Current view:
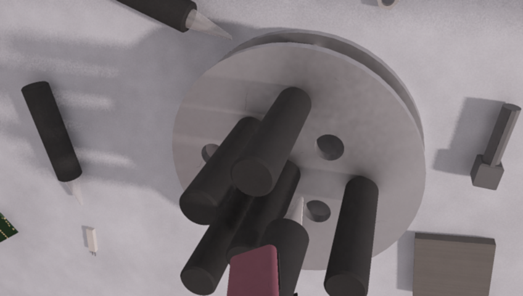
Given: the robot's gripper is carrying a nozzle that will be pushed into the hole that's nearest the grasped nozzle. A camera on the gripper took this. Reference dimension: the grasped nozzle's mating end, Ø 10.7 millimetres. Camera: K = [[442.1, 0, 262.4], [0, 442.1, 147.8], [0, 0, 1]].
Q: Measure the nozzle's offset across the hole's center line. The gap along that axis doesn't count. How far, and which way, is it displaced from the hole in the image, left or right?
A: 4.7 mm left

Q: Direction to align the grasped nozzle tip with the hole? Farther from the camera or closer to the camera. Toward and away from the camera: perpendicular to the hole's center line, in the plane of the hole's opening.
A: Closer

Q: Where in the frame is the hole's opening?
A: (329, 147)

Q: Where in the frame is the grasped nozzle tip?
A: (301, 198)

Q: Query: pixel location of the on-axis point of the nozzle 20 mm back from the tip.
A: (290, 226)

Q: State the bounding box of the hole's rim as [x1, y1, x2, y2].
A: [314, 134, 344, 160]

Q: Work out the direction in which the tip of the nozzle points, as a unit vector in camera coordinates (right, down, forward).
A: [0.28, -0.47, 0.84]

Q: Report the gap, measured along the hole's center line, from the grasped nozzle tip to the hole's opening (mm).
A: 44.0

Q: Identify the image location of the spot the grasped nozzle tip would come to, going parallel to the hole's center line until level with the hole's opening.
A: (318, 150)

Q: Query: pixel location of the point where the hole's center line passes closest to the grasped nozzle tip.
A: (313, 195)
